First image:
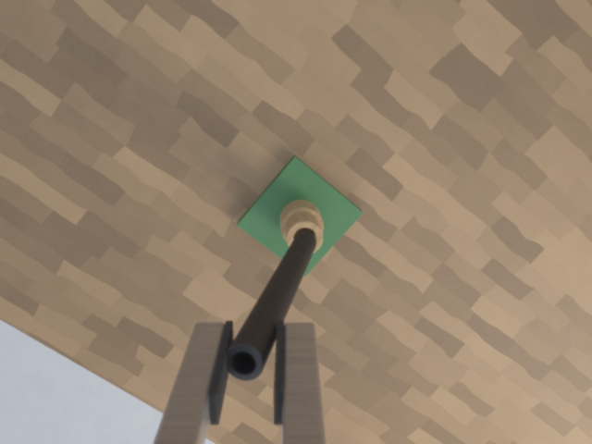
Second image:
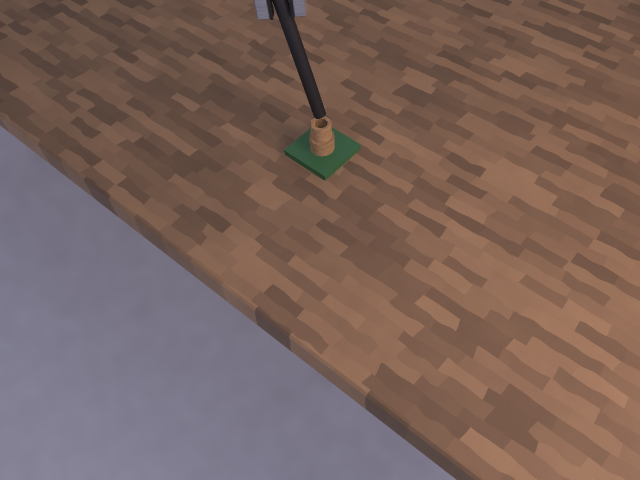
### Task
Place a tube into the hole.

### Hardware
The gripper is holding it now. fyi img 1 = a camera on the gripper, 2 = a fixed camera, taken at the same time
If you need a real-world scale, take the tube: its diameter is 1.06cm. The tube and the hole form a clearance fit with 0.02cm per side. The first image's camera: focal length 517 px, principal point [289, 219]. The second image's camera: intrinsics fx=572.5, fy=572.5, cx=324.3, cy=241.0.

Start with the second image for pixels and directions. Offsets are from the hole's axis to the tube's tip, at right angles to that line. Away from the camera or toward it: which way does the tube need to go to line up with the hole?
toward
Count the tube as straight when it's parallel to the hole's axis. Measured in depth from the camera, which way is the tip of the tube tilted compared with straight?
Toward the camera
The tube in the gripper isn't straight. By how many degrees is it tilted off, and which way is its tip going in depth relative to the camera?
5°, tip toward the camera
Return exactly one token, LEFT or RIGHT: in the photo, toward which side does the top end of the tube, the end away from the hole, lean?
LEFT
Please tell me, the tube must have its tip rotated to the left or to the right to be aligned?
To the left.
